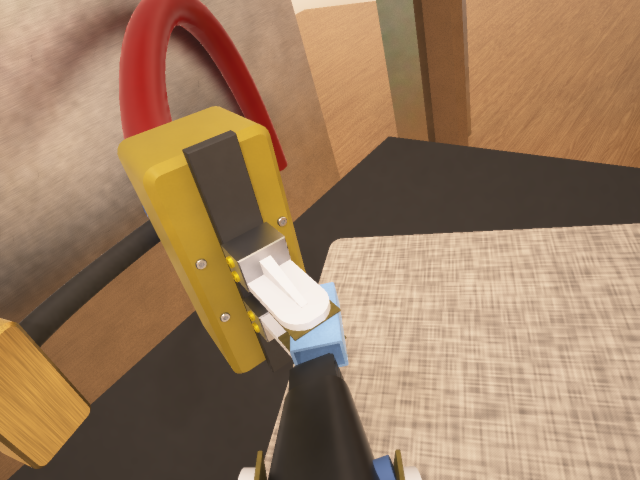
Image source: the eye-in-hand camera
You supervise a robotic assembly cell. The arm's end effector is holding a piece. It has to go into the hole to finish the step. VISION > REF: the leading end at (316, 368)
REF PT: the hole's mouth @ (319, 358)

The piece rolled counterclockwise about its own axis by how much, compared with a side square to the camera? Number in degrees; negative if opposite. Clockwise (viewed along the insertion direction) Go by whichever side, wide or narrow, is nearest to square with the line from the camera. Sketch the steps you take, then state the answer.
Across its leading end, its midline runs from (299, 374) to (332, 362)
Square to the camera, that would run from (298, 369) to (333, 366)
So it's rolled about 18° counterclockwise
So: +18
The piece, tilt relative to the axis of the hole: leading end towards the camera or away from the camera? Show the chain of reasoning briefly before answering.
Leading end at (316, 368)
30 mm back along its center line: (320, 427)
If it were straight, that would be at (321, 450)
The difference has a component of 18.9 px towards the camera
At about 2.12 px/mm, that's 18.9 / 2.12 = 8.9 mm
Its rear end leans asin(8.9 / 30) = 17° that way, so its leading end points away from the camera
So: Away
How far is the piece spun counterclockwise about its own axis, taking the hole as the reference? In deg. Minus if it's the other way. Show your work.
Across its leading end, its midline runs from (299, 374) to (332, 362)
Matched to the hole, that would run from (299, 372) to (333, 364)
So it's rolled about 7° counterclockwise
So: +7
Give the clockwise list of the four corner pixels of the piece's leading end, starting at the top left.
(295, 365), (328, 353), (336, 371), (304, 383)
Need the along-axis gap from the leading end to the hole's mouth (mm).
5.2
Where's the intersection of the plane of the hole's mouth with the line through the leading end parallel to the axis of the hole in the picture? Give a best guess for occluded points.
(315, 357)
